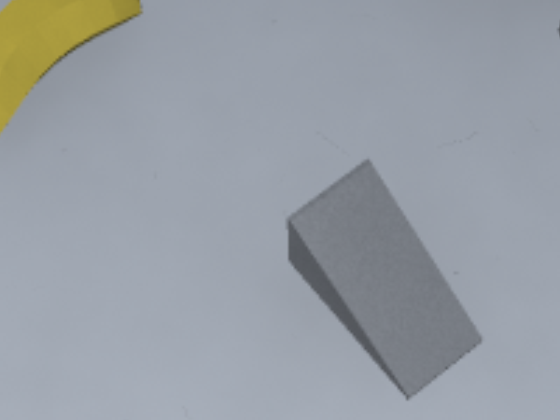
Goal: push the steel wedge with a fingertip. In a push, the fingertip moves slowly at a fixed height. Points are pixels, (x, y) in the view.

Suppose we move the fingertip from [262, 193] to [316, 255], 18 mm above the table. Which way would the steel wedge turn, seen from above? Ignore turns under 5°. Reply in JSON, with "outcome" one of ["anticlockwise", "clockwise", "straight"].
{"outcome": "anticlockwise"}
